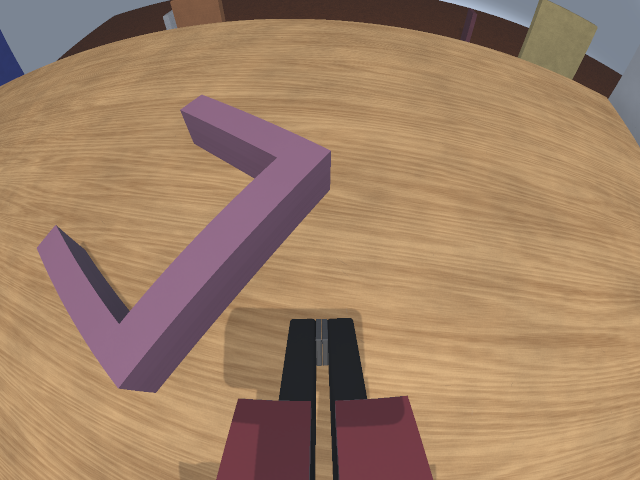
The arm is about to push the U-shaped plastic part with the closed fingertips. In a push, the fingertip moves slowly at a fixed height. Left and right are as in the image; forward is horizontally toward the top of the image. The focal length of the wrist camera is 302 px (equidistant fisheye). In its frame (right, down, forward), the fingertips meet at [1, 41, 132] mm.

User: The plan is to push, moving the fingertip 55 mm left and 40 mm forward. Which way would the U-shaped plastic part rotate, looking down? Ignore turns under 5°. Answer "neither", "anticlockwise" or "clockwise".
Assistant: neither

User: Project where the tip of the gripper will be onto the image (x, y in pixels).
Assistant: [216, 252]

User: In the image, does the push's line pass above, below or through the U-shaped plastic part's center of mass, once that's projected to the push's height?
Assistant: Through it

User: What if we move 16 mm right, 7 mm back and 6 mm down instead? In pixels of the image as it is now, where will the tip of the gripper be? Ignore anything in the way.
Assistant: [356, 347]

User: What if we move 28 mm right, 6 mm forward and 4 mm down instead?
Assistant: [380, 319]

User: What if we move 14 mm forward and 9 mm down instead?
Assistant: [321, 307]

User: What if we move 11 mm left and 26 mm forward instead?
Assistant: [299, 278]

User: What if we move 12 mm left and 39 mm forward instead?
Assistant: [297, 253]

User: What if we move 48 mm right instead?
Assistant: [423, 327]

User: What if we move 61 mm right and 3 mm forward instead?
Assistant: [447, 320]
